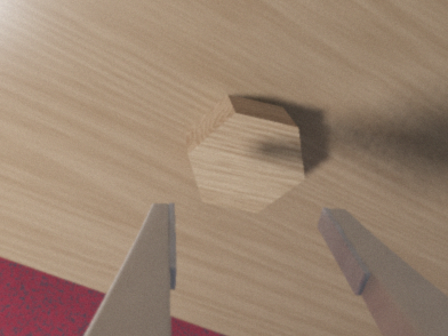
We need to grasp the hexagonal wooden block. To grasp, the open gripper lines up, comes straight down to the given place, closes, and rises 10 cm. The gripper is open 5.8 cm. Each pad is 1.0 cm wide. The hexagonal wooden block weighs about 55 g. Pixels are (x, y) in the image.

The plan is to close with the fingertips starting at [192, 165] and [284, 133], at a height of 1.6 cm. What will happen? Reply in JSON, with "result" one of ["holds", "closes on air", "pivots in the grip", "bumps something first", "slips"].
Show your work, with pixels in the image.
Way in: a finger hits the hexagonal wooden block at [294, 150].
Answer: {"result": "bumps something first"}
